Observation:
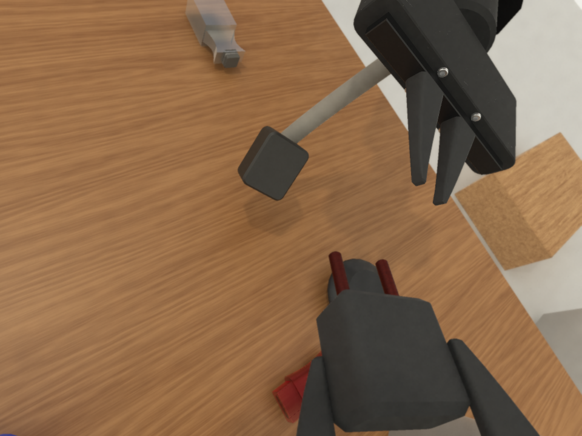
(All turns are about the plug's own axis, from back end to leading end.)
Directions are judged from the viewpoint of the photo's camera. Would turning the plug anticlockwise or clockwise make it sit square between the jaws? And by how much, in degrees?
Anticlockwise, 27 degrees
